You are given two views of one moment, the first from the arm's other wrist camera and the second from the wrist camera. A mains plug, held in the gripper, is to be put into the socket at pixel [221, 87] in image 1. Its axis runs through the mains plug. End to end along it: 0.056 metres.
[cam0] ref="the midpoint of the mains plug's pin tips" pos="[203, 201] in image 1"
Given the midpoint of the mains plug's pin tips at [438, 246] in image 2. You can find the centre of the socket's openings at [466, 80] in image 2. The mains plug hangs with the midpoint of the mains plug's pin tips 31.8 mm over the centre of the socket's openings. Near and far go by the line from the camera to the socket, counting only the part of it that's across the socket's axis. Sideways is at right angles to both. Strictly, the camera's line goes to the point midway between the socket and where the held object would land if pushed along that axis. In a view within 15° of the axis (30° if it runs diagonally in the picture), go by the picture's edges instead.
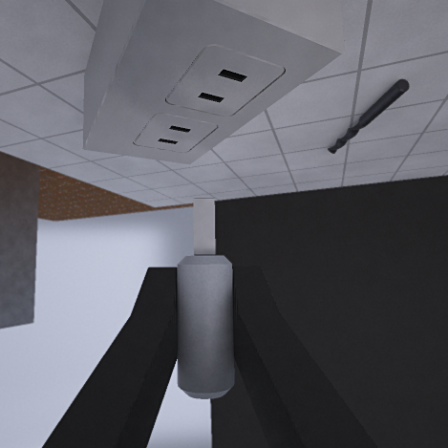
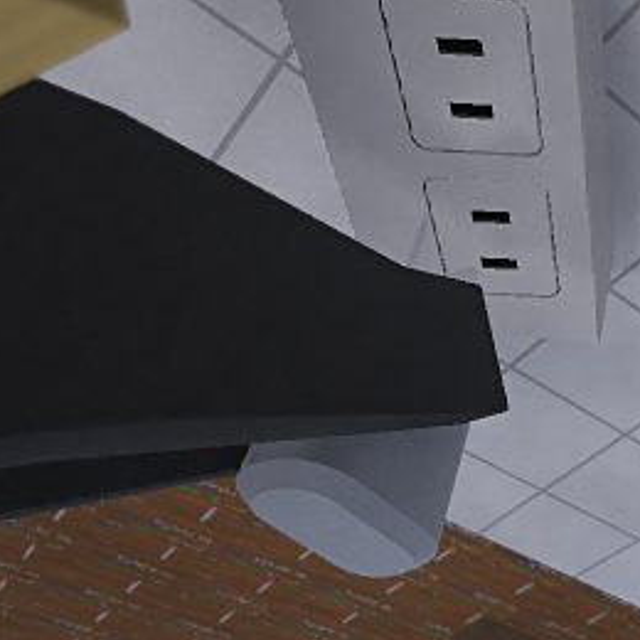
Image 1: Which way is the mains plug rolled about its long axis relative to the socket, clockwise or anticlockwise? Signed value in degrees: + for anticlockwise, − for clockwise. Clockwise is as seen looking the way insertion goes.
+27
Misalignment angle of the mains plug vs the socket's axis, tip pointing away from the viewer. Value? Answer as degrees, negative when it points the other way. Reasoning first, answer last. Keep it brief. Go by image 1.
If it were straight, the mains plug would be seen about 77° from end-on
It's seen about 79° from end-on
Its rear end leans 79 - 77 = 2° away from the viewer, so its tip points toward the viewer
So: -2
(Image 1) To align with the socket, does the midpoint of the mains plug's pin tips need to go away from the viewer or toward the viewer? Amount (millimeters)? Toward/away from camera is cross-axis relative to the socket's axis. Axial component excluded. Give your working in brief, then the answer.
Image 1: tip at [203, 201], socket at [221, 87]
Image 2: tip at [438, 246], socket at [466, 80]
Let g be the gap along the axis, d the offset away from image 1's camera, and s the offset to the right in image 1
s ≈ -6.6 mm
In image 1 it looks 33.2 mm out along the axis: 0.86 g + 0.51 d + 0.02 s = 33.2
In image 2 it looks 6.5 mm across the axis (right is positive): 0.85 d + 0.53 s = 6.5
Solving: g = 31.8 mm, d = 11.8 mm
So: 11.8 mm toward
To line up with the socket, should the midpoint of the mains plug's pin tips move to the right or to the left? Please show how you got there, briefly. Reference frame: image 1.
Tip at [203, 201], socket at [221, 87]
Gap along the axis ≈ 31.8 mm
Pushed straight in, it lands at [200, 107]
Its miss has a component of 21.2 px to the left
Scale that way ≈ 3.18 px/mm
Offset = 21.2 / 3.18 = 6.7 mm
So: Right
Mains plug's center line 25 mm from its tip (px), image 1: [204, 281]
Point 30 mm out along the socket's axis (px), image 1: [225, 185]
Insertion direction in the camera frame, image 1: [-0.03, -0.99, 0.14]
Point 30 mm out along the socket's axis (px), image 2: [425, 173]
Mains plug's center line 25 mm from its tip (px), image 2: [399, 356]
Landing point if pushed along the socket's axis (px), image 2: [477, 144]
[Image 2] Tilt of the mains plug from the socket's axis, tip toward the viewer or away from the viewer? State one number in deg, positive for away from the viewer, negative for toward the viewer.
-2
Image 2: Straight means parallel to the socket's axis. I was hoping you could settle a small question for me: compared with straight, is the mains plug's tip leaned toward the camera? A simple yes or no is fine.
Yes
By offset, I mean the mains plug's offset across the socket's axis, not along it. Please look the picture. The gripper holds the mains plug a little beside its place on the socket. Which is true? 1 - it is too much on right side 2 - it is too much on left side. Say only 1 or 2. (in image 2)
1
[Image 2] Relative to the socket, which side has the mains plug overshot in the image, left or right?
Right
